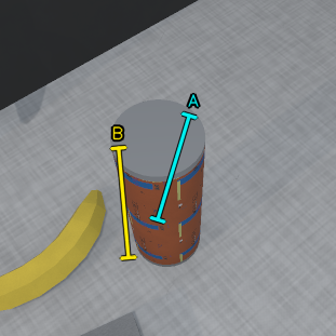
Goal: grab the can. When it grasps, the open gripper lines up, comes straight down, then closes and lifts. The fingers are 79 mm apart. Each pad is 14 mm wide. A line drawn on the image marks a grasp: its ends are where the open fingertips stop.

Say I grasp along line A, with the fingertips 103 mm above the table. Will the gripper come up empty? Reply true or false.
false
